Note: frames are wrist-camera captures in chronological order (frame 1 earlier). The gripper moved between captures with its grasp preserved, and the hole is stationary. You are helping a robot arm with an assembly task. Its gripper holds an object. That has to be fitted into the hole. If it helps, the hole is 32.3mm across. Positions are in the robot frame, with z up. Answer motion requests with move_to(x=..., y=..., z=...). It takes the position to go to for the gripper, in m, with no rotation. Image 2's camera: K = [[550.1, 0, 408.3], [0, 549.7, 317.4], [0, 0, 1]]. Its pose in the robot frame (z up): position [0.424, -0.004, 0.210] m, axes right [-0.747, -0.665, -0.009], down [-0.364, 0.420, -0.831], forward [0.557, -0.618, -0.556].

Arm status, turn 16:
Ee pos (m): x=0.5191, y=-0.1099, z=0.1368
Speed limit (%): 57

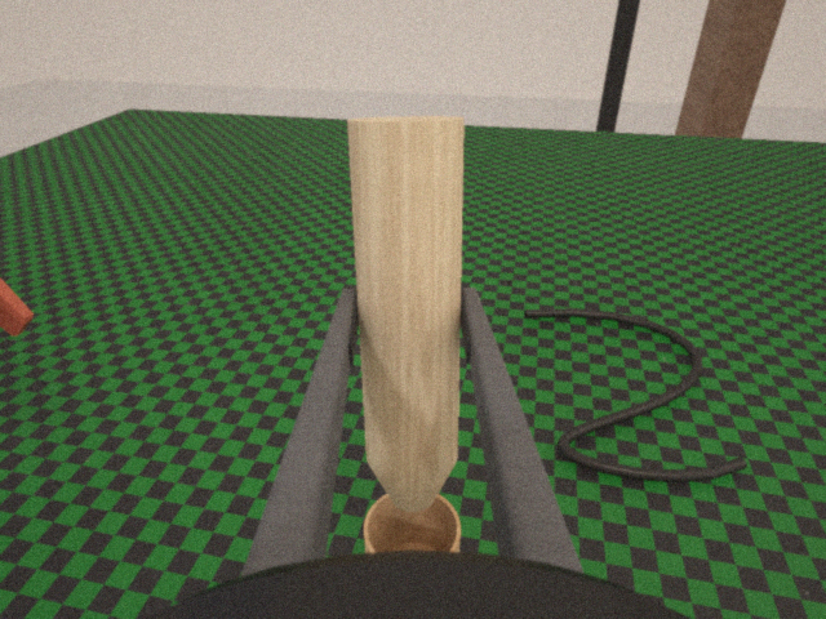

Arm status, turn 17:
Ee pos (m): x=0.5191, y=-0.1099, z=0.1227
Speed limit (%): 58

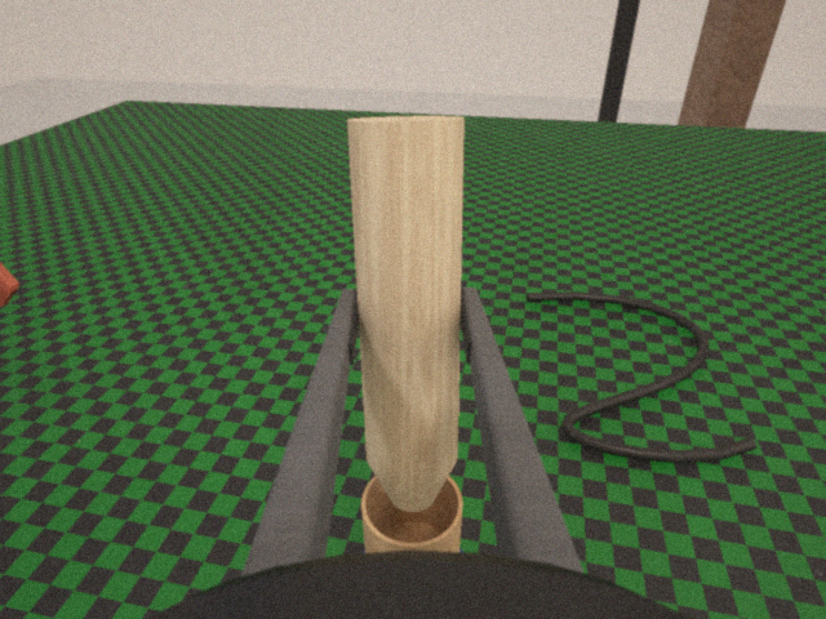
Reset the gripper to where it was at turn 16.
move_to(x=0.5191, y=-0.1099, z=0.1368)

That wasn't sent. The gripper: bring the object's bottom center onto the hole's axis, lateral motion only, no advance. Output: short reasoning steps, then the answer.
Now at x=0.5191, y=-0.1099, z=0.1227
Move by x=0.0012, y=-0.0009, z=0.0000
x: 0.5191 + 0.0012 = 0.5203
y: -0.1099 - 0.0009 = -0.1108
z: 0.1227 + 0.0000 = 0.1227
=> move_to(x=0.5203, y=-0.1108, z=0.1227)
